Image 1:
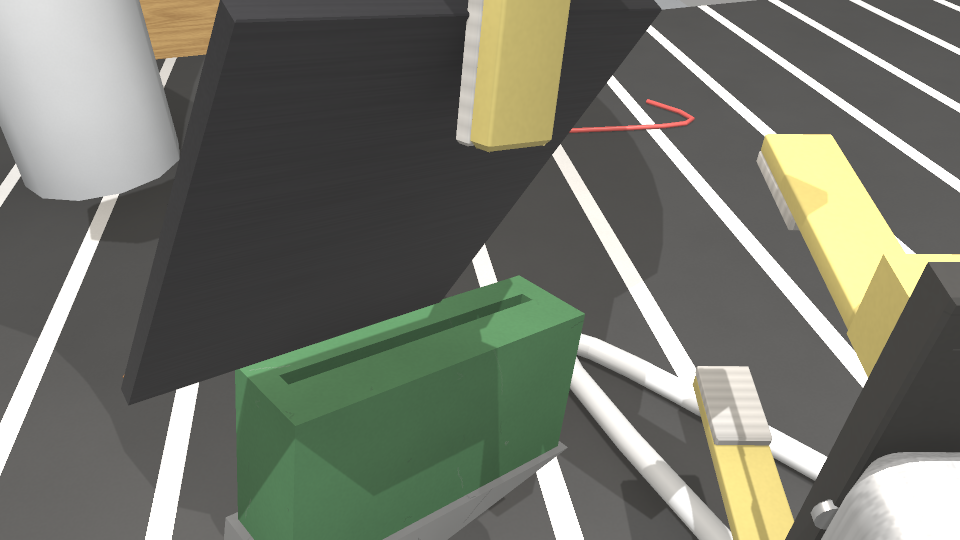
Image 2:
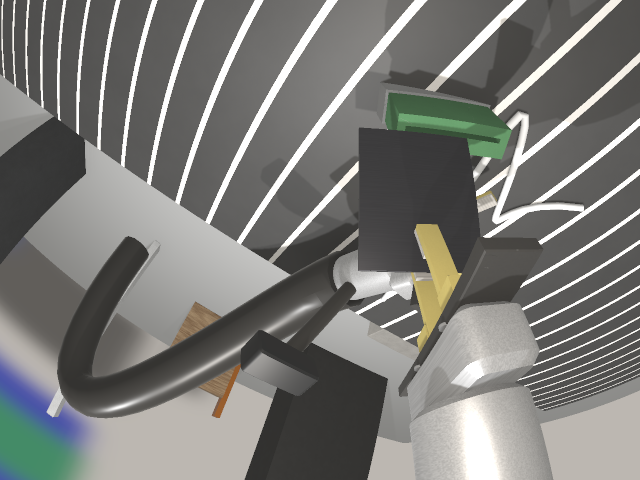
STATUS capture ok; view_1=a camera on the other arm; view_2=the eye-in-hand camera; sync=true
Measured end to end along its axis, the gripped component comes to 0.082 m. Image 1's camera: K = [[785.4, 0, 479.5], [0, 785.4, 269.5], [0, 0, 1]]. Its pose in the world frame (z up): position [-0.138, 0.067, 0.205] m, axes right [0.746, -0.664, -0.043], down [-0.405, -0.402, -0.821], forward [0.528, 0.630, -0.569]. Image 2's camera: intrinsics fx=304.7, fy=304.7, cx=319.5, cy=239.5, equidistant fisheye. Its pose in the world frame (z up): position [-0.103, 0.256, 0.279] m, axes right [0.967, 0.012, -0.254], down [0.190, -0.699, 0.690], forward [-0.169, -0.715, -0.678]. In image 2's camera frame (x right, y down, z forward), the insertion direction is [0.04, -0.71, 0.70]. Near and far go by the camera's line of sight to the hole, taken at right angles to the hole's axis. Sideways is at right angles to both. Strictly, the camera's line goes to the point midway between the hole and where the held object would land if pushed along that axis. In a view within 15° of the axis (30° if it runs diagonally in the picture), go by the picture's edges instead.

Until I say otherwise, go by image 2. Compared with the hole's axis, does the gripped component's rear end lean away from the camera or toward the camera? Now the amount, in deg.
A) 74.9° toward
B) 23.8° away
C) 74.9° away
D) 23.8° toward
B

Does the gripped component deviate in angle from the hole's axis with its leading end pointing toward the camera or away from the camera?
Toward

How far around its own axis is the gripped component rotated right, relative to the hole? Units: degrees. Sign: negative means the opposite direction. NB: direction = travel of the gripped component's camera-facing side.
-0.4

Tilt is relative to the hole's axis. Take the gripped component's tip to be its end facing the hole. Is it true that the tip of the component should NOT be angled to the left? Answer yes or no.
no

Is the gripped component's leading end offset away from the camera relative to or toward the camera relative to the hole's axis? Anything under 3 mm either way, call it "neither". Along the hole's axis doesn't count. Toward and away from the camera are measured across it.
Toward

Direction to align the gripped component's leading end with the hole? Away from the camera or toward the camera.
Away

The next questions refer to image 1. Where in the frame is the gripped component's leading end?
(302, 340)

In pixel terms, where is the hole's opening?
(420, 333)

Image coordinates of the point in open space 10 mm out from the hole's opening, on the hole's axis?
(424, 293)

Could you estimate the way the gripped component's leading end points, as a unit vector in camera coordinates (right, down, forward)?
[-0.44, 0.56, 0.70]

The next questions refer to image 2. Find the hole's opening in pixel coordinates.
(455, 134)

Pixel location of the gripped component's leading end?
(414, 133)

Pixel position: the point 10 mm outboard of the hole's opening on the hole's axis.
(460, 141)

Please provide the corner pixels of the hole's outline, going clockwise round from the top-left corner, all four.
(405, 125), (500, 139), (499, 143), (404, 130)

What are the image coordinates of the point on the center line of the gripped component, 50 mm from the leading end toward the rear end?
(421, 212)

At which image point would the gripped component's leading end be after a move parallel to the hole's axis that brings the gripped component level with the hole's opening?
(412, 128)

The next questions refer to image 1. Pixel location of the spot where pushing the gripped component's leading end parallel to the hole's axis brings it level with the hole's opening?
(301, 371)
